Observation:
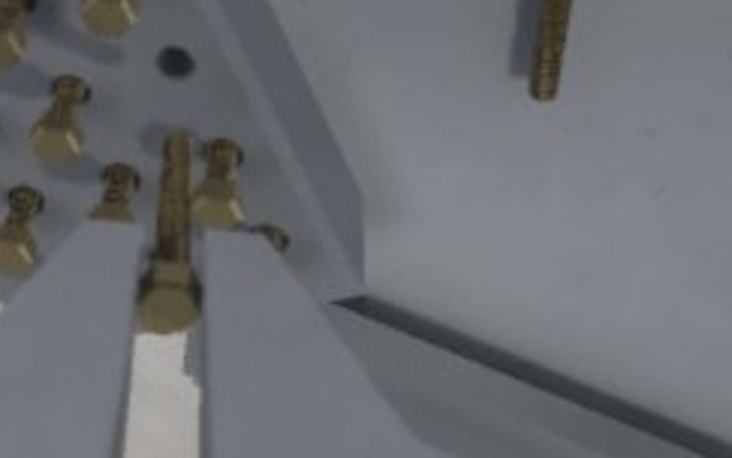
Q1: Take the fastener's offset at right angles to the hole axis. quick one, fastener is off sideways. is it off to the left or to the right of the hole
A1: to the right
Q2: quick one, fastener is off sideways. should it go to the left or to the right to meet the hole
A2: to the left
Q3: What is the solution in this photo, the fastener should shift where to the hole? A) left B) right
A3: A
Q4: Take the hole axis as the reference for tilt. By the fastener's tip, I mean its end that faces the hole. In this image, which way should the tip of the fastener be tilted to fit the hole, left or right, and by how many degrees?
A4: Right, 3 degrees
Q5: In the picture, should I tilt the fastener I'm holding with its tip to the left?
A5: No
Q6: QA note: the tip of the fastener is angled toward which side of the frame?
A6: Left
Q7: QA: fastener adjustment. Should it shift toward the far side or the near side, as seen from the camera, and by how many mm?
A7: Near side, 1.6 mm
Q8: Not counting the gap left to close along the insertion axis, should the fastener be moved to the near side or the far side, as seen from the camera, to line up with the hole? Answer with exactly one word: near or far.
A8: near
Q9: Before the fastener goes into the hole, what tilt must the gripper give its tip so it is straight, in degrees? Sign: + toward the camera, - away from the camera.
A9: +9°
